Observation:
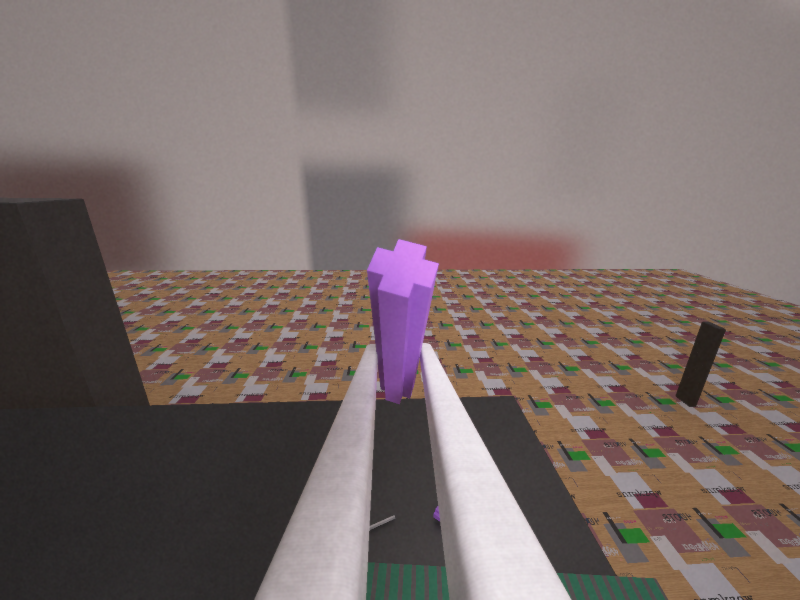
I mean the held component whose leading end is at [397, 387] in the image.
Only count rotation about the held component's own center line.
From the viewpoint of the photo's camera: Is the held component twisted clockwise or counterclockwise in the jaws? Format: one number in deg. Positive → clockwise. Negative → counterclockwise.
19

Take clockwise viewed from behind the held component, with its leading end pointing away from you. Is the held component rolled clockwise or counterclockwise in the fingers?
Clockwise

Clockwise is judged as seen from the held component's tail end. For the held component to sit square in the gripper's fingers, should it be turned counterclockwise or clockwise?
Counterclockwise
